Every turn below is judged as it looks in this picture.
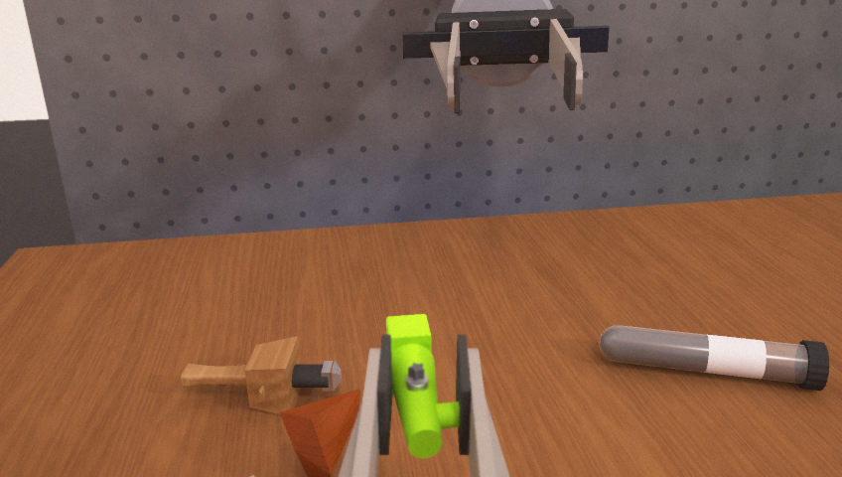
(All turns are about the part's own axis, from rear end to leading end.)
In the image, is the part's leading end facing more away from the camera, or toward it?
away
